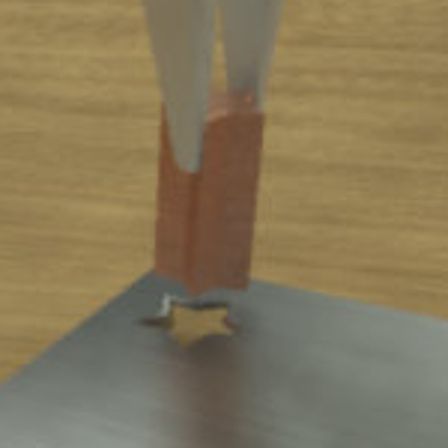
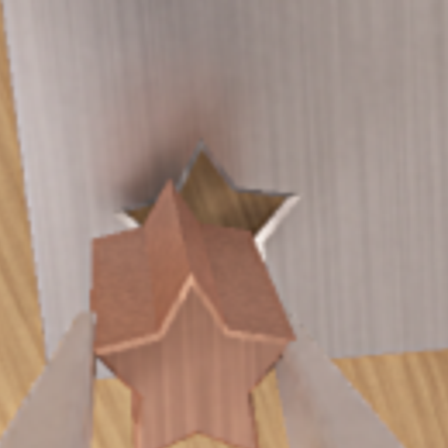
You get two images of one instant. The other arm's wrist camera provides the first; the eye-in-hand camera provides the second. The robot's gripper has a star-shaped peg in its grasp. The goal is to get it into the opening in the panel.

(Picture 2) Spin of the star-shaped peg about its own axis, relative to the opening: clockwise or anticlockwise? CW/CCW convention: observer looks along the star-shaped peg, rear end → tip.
Clockwise
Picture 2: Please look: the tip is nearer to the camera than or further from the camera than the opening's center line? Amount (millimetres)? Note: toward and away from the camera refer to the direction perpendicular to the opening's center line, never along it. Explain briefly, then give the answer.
Picture 2: tip at [172, 259], opening at [208, 232]
Picture 1: tip at [203, 276], opening at [193, 318]
Let g be the gap along the axis, d the offset away from picture 2's camera, and s the offset to the right in picture 2
s ≈ -5.7 mm
In picture 2 it looks 3.0 mm out along the axis: 0.37 g + 0.93 d + 0.04 s = 3.0
In picture 1 it looks 10.0 mm out along the axis: 0.89 g + 0.21 d - 0.41 s = 10.0
Solving: g = 8.6 mm, d = 0.1 mm
Final answer: Further, 0.1 mm
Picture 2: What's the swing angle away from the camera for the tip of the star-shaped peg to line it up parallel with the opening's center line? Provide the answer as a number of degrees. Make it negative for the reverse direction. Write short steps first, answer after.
Tip at [172, 259]
30 mm back along its center line: [186, 333]
If it were straight, that would be at [178, 355]
The difference has a component of 20.9 px nearer to the camera
At about 7.57 px/mm, that's 20.9 / 7.57 = 2.8 mm
Its rear end leans asin(2.8 / 30) = 5° that way, so its tip points further from the camera
Final answer: -5
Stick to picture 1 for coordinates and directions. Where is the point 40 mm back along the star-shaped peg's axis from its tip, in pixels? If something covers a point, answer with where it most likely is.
[215, 118]
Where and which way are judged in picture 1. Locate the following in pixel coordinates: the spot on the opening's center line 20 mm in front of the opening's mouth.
[192, 240]
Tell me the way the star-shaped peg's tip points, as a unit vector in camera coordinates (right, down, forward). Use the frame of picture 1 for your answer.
[-0.05, 0.87, 0.49]
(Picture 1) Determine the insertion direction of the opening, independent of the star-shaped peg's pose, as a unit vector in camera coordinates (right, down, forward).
[0.01, 0.91, 0.42]
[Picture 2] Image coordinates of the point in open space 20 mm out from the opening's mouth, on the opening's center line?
[216, 287]
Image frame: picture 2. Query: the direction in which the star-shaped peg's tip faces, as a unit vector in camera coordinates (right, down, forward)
[-0.03, -0.18, 0.98]
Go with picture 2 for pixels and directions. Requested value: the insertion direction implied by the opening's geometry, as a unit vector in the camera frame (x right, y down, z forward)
[0.00, -0.27, 0.96]
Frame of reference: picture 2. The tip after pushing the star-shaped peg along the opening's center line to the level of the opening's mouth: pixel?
[170, 236]
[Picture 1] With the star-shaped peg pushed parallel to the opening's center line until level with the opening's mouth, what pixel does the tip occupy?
[203, 308]
